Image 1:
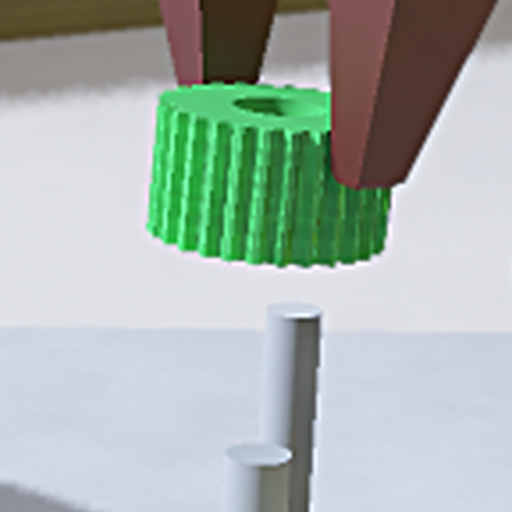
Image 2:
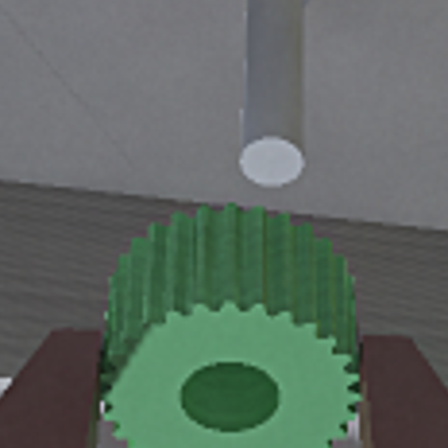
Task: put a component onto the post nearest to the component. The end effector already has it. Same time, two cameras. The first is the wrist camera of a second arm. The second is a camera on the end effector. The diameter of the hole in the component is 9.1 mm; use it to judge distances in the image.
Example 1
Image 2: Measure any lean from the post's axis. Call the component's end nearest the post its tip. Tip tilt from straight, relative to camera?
3° away from the camera.

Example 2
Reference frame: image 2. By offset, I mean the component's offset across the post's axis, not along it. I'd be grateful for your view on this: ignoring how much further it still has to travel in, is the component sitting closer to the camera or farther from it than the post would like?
closer

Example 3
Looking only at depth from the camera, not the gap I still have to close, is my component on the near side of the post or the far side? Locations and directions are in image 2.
It's on the near side.

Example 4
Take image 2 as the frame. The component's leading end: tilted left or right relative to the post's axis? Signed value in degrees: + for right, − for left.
-1

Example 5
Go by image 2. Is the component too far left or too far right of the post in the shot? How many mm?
Left, 3.6 mm

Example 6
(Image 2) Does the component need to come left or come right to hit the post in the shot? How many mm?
Right, 3.6 mm

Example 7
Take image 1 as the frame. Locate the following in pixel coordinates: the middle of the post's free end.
[258, 453]

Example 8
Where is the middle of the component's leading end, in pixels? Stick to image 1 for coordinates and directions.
[265, 237]

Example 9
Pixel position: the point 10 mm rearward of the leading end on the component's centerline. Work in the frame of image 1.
[275, 137]

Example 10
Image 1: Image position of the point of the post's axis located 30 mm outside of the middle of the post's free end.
[274, 159]

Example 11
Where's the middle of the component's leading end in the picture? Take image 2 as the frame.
[232, 297]

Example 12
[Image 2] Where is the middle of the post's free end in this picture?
[271, 162]

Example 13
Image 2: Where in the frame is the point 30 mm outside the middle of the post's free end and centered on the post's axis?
[267, 379]

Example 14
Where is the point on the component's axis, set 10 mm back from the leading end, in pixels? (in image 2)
[230, 373]

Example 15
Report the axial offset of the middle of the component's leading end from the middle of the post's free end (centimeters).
2.13 cm

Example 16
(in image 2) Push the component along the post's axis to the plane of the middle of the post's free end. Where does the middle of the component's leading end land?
[238, 149]

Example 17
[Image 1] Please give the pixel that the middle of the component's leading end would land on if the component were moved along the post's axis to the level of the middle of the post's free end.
[253, 441]

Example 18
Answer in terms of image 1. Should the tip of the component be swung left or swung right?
It should be swung right.

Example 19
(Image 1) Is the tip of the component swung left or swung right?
It's swung left.
